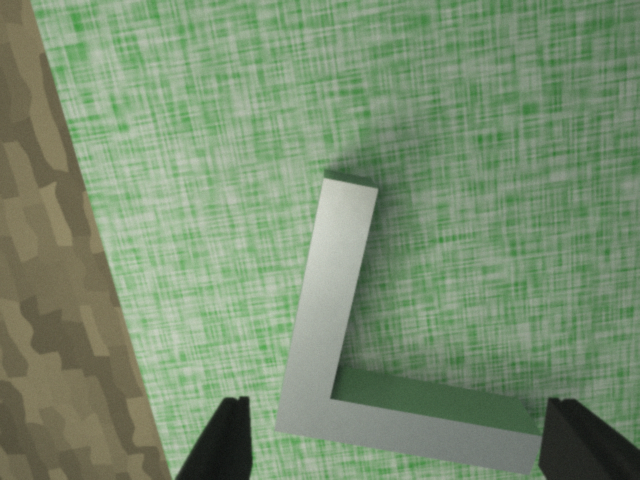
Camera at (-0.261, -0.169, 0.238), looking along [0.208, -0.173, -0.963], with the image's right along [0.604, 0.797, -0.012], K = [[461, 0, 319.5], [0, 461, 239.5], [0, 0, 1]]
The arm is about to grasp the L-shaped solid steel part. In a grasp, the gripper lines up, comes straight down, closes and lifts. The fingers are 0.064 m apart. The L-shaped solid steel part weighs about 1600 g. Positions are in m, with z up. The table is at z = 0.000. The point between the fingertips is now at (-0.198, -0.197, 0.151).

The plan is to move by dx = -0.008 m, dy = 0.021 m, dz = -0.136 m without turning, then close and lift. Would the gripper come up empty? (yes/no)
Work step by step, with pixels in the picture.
Open fingertips: (317, 214) and (447, 214)
Their height above the table: 0.015 m
Way in: a finger hits the L-shaped solid steel part at (315, 218).
Answer: yes

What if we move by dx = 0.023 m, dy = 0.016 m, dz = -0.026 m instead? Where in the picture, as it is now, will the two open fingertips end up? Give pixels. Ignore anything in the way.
(362, 396) and (592, 396)

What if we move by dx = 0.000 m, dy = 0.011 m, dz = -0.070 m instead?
(304, 286) and (481, 286)

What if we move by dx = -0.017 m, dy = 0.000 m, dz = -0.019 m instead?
(221, 333) and (473, 334)

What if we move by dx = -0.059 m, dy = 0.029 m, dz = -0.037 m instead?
(216, 126) and (462, 125)

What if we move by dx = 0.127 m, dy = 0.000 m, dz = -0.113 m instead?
(442, 452) and (567, 453)

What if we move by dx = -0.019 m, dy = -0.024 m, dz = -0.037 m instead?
(168, 345) and (381, 346)
